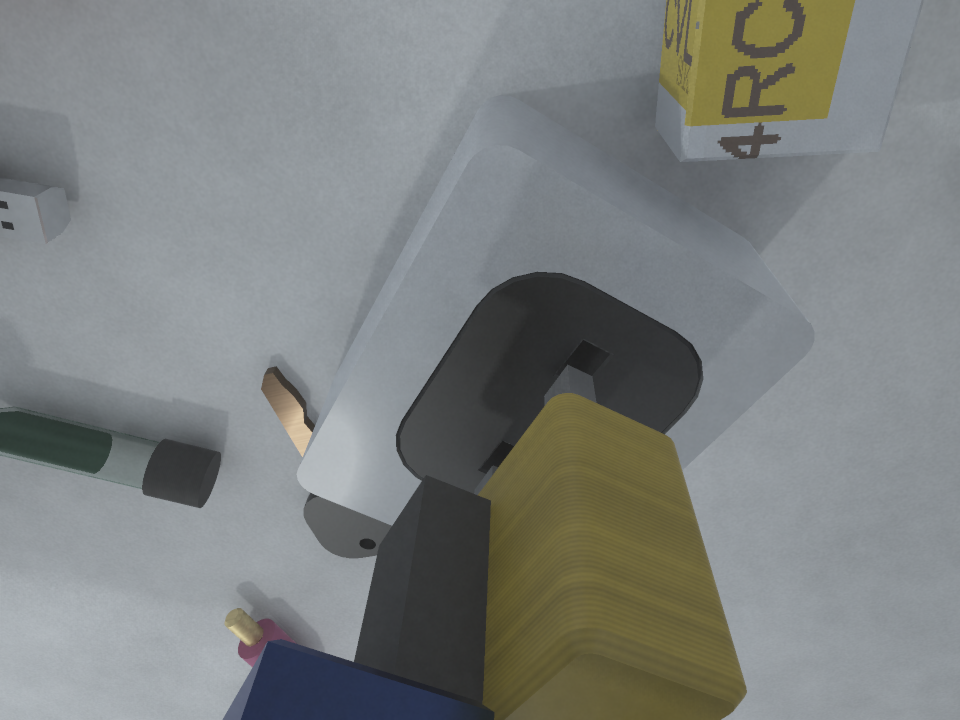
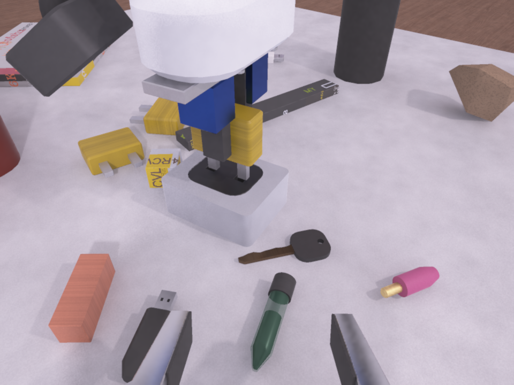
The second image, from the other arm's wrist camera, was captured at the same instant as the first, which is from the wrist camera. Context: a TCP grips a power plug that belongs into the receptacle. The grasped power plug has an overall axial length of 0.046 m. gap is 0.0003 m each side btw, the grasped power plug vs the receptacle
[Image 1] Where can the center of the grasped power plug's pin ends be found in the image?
[529, 435]
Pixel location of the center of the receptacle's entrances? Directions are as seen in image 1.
[541, 416]
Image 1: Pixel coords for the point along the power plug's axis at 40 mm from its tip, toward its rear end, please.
[532, 707]
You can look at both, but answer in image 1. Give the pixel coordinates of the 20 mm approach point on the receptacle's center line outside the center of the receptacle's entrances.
[546, 520]
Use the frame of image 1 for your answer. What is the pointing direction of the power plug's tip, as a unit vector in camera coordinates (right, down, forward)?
[0.07, -0.56, 0.82]
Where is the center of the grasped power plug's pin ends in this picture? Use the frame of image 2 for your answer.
[228, 172]
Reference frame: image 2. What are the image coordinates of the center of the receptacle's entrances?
[225, 173]
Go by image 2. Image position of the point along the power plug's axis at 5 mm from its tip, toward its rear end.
[228, 166]
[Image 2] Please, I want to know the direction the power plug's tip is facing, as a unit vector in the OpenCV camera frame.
[0.00, 0.75, 0.66]
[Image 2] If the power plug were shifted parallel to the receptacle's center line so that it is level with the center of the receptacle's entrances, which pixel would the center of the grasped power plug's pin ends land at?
[228, 174]
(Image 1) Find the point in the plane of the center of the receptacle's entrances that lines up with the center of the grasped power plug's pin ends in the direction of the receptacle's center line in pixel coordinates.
[528, 427]
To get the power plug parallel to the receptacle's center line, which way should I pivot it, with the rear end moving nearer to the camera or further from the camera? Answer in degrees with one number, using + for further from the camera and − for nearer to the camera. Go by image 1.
0
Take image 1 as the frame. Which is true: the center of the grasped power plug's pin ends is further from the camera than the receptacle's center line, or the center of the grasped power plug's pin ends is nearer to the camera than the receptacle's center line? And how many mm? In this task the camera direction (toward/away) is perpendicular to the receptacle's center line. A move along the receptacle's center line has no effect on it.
Further, 2.1 mm
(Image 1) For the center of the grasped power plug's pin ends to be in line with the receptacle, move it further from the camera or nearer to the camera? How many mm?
Nearer, 2.1 mm
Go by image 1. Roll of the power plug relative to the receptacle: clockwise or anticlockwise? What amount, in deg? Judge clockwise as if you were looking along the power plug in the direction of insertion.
Anticlockwise, 2°
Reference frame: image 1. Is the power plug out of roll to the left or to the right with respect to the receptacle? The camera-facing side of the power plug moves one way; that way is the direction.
Left
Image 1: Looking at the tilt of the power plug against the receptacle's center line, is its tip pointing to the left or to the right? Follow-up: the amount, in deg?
Right, 1°
